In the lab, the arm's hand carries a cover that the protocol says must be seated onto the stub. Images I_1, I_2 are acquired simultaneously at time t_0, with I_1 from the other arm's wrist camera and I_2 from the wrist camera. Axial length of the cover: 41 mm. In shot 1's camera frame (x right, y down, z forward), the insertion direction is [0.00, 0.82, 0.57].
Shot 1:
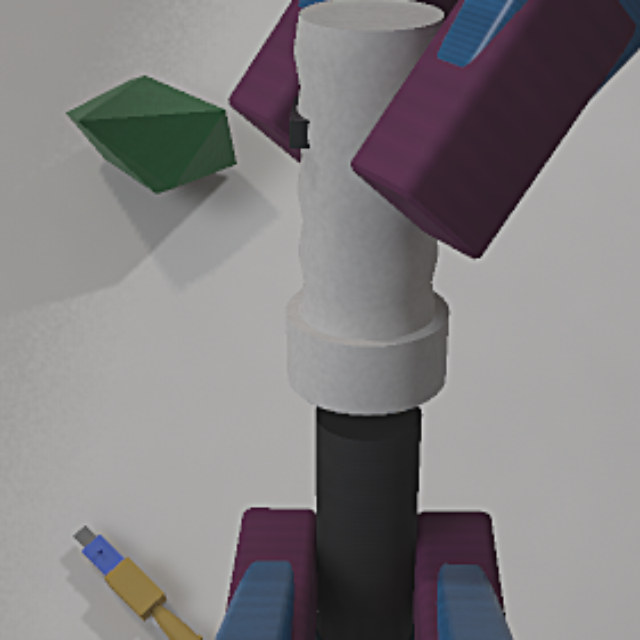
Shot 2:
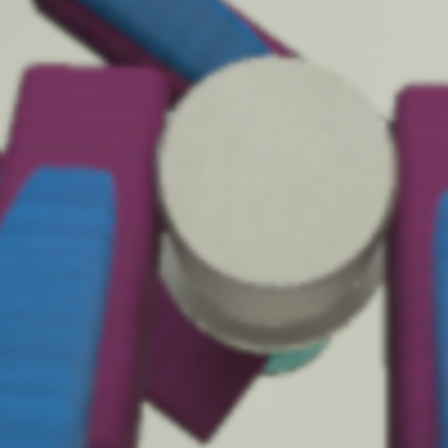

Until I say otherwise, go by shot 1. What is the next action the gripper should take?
It's lined up and straight, so slide it straight on.
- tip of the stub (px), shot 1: (368, 413)
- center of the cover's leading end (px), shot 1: (366, 376)
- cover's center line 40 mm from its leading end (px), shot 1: (371, 19)
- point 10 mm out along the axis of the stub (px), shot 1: (369, 338)
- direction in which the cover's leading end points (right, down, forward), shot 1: [0.00, 0.82, 0.57]
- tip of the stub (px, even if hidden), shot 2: (272, 244)
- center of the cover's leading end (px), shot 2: (273, 234)
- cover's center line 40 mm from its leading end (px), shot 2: (276, 171)
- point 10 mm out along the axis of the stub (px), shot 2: (273, 232)
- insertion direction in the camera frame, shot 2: [0.02, 0.14, 0.99]
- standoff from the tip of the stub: 5 mm
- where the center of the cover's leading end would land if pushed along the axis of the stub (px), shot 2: (272, 240)
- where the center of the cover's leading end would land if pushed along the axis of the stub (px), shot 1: (366, 413)
